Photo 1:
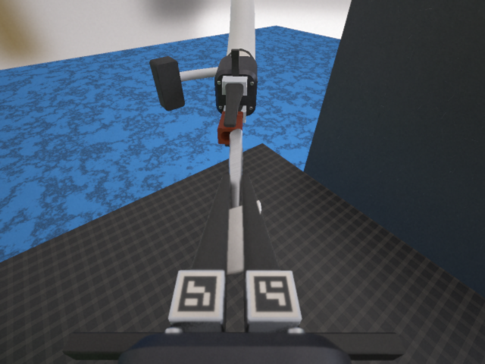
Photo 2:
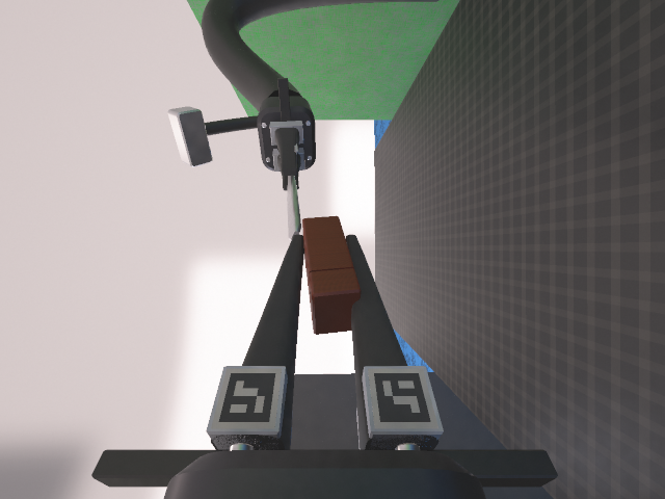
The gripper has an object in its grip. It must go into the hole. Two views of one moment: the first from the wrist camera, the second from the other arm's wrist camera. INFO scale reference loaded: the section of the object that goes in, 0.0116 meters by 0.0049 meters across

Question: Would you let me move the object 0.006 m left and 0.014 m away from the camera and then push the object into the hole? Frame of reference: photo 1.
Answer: Not yet. Swing the object's rear end 3° left, pivoting on its leading end. Roll it 24° clockwise, as seen from its rear end. Then make that move, and slide it straight in.

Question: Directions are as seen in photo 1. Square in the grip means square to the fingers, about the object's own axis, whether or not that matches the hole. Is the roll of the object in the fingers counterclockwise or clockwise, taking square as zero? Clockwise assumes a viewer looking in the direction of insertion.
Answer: counterclockwise
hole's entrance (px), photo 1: [229, 136]
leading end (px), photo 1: [236, 130]
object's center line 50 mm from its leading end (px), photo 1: [235, 159]
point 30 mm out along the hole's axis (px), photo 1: [226, 151]
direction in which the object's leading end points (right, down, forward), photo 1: [0.00, -0.63, 0.77]
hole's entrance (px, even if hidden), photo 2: [321, 237]
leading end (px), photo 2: [295, 236]
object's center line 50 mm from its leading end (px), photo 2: [292, 195]
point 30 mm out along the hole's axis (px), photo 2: [314, 206]
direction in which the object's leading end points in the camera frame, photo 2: [0.12, 0.59, -0.80]
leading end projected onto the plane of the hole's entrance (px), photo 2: [296, 251]
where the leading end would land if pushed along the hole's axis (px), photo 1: [236, 125]
